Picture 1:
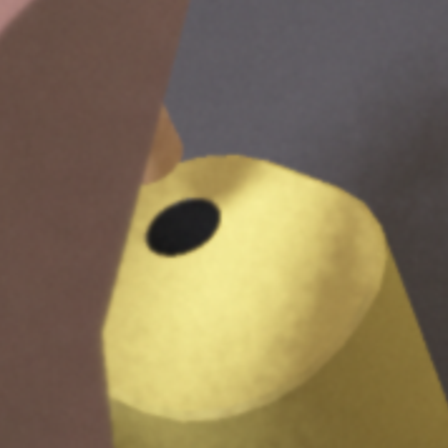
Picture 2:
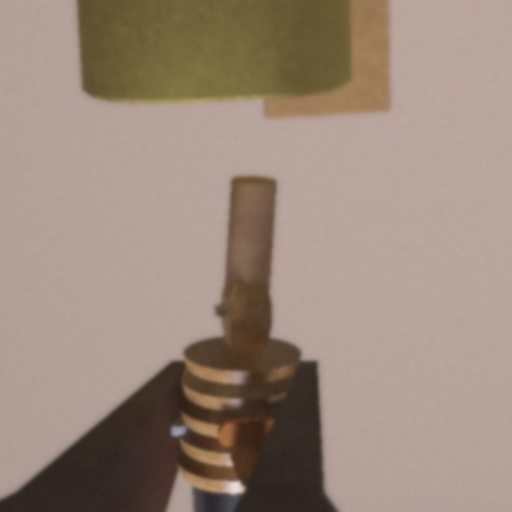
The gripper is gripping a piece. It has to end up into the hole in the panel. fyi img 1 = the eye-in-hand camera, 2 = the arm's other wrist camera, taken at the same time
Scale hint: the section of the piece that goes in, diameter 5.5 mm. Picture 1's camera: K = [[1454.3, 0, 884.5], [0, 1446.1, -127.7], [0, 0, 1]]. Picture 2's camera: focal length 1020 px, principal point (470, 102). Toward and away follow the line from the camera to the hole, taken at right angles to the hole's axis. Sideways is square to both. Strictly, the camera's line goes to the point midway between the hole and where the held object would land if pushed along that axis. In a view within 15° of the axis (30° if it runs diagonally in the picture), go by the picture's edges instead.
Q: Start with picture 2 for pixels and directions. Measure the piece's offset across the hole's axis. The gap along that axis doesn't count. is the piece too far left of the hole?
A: yes
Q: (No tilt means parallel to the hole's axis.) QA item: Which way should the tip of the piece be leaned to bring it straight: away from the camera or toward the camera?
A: The tip should be leaned 4° toward the camera.
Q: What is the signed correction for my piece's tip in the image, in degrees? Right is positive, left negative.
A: -5°
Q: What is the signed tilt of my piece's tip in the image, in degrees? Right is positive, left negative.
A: 5°
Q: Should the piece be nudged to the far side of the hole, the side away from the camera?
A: Yes
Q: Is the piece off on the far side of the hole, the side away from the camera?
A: No
